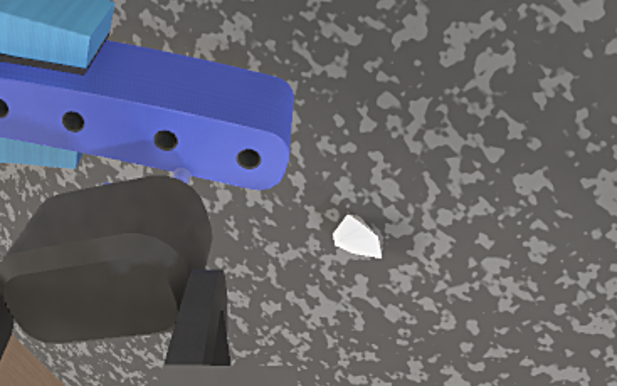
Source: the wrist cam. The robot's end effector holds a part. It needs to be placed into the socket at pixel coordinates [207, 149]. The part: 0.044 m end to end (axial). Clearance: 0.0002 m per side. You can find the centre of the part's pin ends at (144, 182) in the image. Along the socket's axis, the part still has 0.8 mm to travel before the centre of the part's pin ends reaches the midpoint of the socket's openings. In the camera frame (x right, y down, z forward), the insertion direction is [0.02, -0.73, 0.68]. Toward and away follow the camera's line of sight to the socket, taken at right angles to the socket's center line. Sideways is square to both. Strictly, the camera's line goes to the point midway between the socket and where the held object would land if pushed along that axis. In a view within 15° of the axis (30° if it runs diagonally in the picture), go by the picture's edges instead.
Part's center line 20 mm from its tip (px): (121, 228)
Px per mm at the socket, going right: 4.5
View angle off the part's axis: 32°
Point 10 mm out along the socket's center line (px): (199, 175)
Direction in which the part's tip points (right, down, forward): [0.00, -0.62, 0.78]
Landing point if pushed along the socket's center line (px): (145, 180)

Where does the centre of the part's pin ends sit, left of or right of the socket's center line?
Left

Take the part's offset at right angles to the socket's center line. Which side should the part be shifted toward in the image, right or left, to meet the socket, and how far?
Right, 11 mm

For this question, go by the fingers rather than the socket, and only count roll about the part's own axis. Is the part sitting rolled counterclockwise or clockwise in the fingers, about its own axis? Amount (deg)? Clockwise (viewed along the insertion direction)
9° counterclockwise

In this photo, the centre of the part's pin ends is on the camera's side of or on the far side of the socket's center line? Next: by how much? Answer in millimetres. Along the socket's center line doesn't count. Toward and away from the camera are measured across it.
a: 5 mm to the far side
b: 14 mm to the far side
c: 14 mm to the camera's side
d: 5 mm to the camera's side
b

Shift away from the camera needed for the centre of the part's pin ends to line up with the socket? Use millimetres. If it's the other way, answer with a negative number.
-14

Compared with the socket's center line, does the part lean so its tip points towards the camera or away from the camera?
Away

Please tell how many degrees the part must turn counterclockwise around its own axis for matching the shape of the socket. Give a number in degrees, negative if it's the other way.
-25
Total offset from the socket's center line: 18 mm
